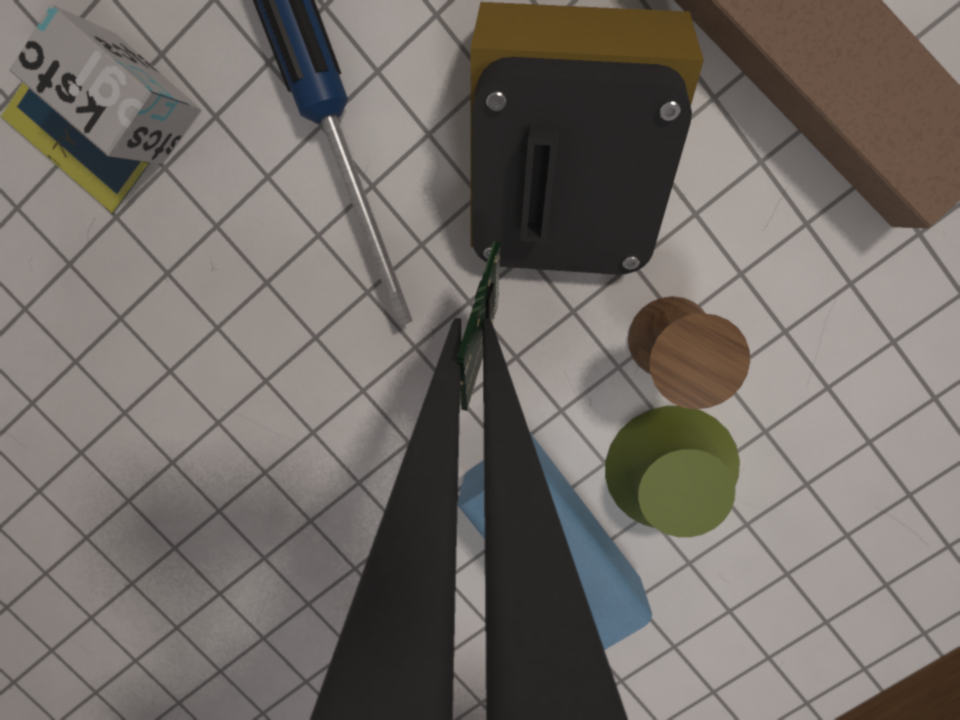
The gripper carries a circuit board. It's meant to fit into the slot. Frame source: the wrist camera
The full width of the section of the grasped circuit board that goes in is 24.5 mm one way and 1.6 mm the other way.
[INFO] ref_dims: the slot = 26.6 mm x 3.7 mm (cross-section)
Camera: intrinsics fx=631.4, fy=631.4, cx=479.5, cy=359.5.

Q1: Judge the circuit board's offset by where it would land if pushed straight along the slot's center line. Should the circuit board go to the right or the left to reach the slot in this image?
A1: The right

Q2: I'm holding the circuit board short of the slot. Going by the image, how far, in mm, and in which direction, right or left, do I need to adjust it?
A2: 8.7 mm, right

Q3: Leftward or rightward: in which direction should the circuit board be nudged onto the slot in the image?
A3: Rightward

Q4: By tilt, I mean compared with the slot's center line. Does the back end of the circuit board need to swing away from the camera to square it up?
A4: No

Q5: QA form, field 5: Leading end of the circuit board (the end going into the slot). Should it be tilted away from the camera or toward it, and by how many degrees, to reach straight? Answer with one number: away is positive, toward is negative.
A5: 7°

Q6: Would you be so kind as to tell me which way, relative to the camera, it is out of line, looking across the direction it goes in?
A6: Away from the camera

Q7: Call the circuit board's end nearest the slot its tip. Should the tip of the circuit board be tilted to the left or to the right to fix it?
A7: The tip should be tilted to the left.

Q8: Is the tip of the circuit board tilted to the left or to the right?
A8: The tip is tilted to the right.

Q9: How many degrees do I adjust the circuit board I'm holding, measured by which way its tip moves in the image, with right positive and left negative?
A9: -9°
